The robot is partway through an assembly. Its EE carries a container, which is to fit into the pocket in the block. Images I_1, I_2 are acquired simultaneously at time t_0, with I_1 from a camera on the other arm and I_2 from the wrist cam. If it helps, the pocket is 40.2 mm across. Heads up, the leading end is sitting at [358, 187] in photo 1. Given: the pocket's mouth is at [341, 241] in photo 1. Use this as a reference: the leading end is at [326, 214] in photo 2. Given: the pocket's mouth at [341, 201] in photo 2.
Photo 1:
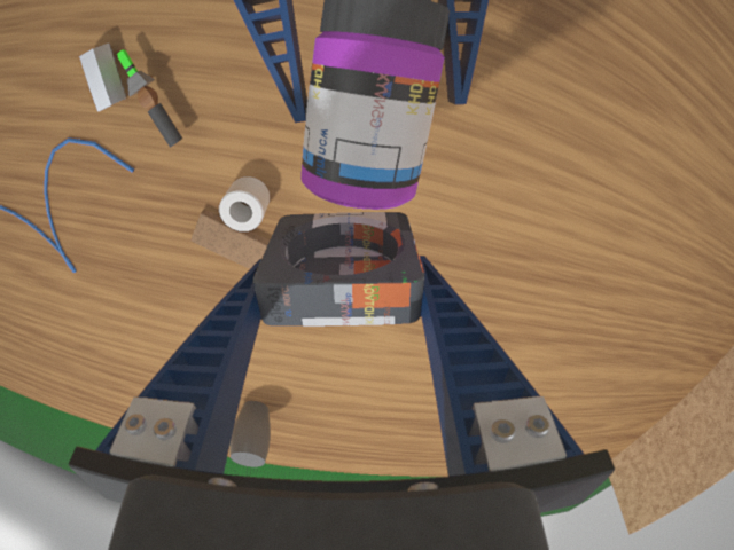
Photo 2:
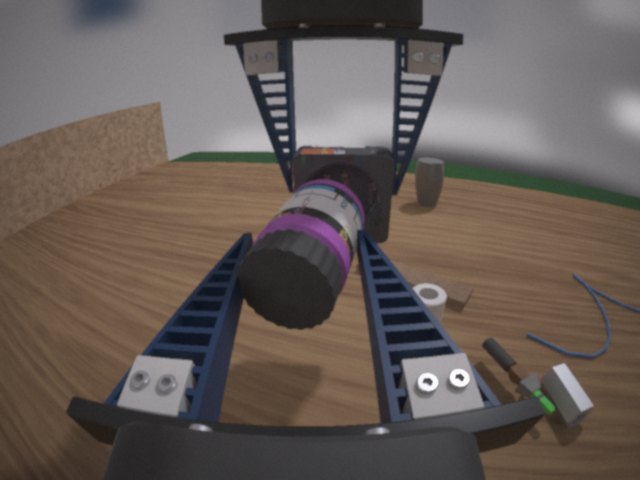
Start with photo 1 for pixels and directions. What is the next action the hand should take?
Tilt the container's tail end 9° to the left, pivoting on its leading end. Move the container 6.1 mm to the left and 3.3 mm further from the camera. Then push it straight in.
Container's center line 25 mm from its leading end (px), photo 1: [369, 111]
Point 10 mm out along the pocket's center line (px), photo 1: [340, 215]
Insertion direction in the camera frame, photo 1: [0.01, 0.84, 0.54]
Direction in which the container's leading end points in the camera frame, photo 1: [-0.15, 0.82, 0.55]
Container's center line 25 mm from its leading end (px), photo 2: [312, 240]
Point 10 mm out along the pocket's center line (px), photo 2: [340, 210]
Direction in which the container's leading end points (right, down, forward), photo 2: [0.26, -0.50, 0.82]
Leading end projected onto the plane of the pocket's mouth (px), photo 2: [330, 196]
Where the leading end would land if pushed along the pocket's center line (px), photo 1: [359, 245]
